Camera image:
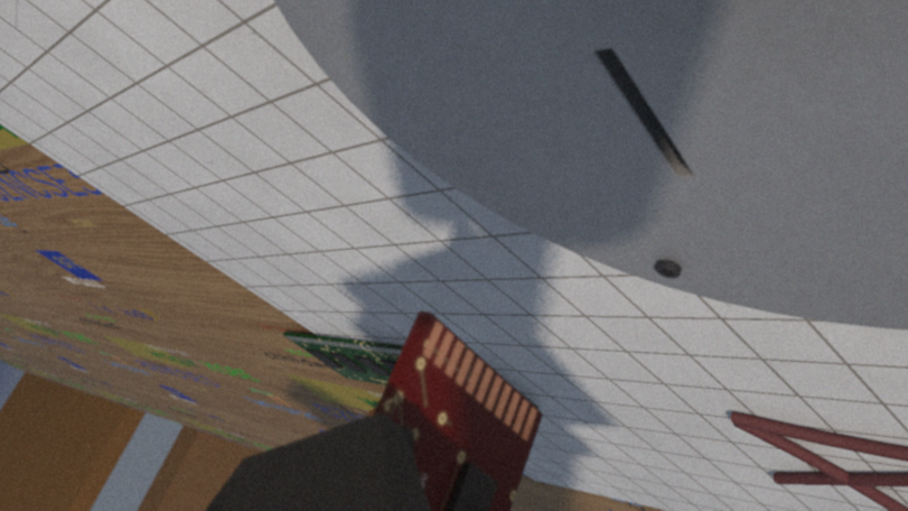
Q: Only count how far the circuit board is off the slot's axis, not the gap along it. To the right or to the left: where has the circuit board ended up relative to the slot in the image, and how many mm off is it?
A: To the left, 8 mm
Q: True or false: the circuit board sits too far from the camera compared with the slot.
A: True
